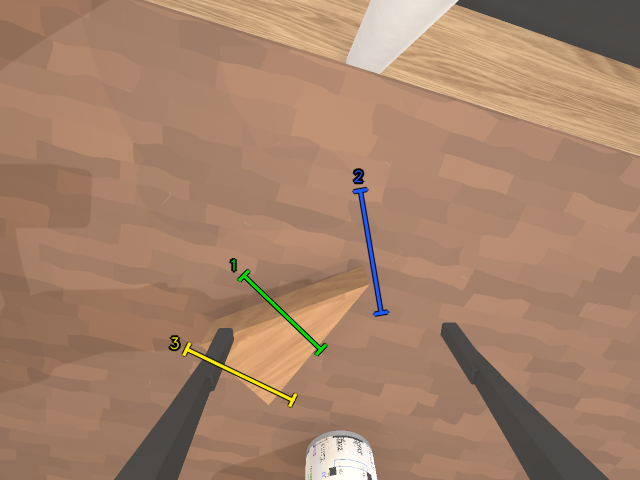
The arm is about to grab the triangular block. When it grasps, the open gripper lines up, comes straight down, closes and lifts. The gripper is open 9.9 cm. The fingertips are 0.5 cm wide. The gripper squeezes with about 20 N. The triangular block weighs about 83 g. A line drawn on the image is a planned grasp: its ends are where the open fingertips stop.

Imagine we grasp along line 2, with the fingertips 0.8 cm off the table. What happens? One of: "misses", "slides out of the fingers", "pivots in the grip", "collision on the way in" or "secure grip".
misses
